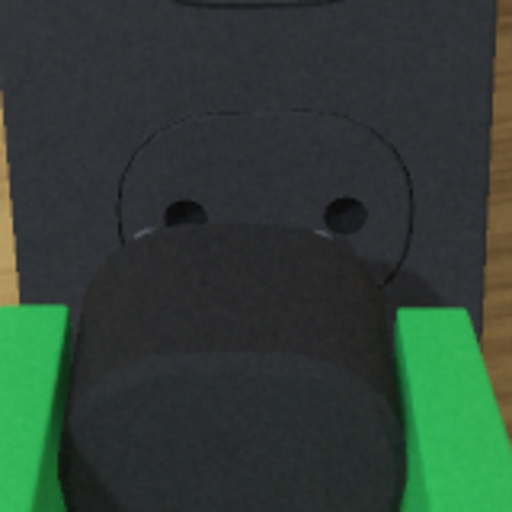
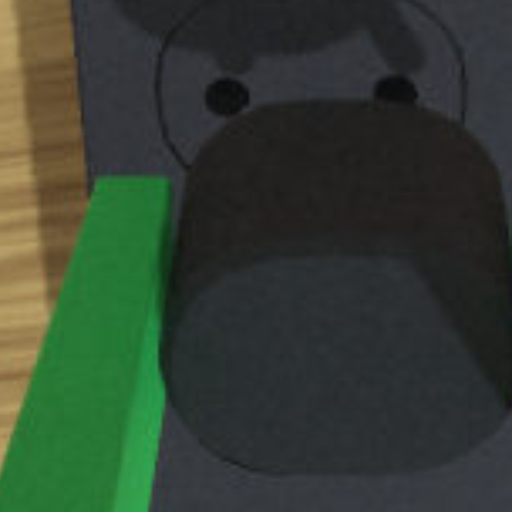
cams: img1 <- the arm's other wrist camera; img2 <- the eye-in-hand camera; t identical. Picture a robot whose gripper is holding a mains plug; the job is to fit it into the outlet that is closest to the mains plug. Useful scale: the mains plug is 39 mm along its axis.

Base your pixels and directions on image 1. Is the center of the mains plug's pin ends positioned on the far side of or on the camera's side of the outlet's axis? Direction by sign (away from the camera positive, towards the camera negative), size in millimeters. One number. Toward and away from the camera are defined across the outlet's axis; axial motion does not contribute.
0

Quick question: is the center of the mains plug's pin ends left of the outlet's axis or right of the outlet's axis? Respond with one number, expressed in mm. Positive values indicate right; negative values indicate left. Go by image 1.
-4

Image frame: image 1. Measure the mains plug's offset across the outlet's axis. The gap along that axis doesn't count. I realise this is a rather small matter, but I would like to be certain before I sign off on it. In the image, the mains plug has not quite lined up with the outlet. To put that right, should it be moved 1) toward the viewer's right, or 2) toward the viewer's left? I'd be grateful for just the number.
1

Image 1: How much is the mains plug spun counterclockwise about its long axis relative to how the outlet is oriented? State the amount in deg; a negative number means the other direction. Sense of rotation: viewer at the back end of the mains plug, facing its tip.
-1.5

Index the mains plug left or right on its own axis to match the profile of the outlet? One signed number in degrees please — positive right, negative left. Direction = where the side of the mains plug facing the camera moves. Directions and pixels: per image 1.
-1.5

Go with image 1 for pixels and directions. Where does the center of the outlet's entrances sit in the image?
(265, 217)

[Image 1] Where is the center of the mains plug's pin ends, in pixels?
(233, 242)

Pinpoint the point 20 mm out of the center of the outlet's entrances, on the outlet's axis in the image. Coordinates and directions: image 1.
(268, 319)

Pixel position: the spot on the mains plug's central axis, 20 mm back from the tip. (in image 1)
(233, 350)

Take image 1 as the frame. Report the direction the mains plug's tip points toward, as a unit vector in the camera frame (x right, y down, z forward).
[0.01, -0.36, 0.93]

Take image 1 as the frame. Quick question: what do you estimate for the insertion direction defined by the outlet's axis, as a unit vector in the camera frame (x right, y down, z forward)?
[0.01, -0.36, 0.93]

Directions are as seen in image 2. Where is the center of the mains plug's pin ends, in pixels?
(343, 119)

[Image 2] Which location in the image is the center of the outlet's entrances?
(310, 96)

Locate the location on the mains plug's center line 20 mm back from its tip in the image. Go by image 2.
(343, 233)

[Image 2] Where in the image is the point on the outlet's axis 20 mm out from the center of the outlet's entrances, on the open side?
(305, 204)

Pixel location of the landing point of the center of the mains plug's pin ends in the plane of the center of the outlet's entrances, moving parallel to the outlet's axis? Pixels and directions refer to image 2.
(344, 94)

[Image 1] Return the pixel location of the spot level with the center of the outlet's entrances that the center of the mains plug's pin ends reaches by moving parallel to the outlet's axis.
(233, 219)
